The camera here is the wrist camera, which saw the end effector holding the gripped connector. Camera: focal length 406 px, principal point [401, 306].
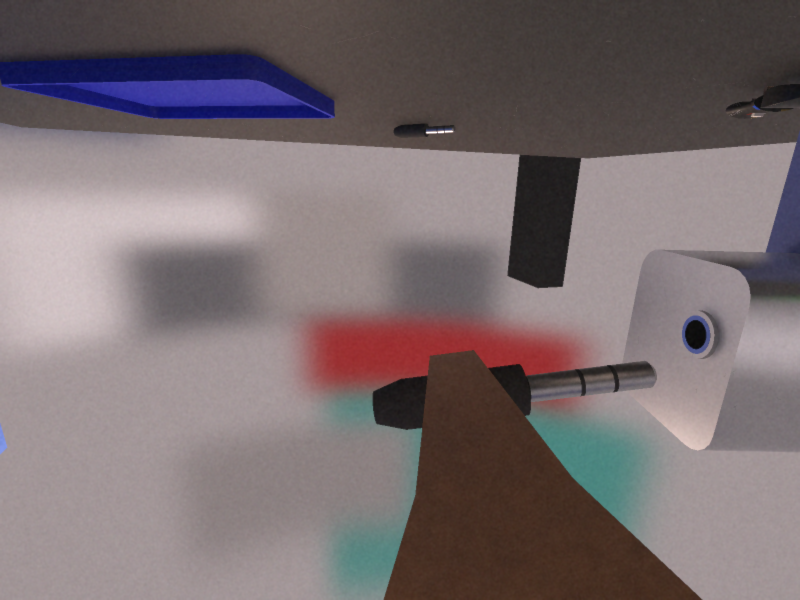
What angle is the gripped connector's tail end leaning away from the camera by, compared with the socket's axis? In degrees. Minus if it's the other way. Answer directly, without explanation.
4.7
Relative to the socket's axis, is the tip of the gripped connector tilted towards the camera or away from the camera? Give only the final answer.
towards
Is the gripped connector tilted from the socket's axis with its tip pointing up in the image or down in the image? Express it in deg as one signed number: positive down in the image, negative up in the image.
-8.7
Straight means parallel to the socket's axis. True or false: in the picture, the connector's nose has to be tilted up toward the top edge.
False
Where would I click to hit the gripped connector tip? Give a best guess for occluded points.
[651, 373]
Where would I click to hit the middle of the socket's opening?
[695, 334]
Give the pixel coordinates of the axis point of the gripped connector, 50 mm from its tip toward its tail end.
[440, 399]
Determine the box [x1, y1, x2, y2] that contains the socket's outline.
[685, 319, 706, 349]
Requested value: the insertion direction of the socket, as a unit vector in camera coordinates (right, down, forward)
[1.00, 0.02, 0.01]
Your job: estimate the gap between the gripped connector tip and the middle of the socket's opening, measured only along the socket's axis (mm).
10 mm
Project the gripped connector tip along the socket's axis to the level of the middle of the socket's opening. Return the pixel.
[694, 374]
